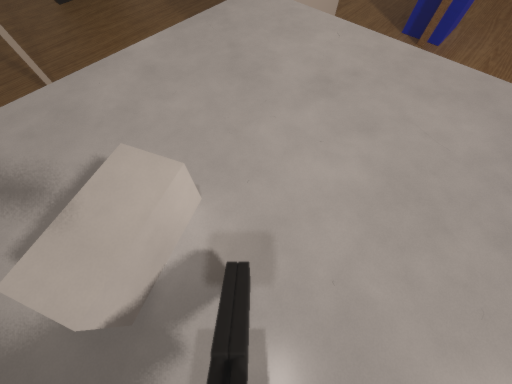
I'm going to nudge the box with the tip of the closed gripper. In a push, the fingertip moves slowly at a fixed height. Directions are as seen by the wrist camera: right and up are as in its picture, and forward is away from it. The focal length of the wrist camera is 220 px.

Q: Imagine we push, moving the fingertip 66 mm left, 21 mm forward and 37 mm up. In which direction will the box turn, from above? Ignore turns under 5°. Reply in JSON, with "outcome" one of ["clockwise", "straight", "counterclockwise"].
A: {"outcome": "counterclockwise"}
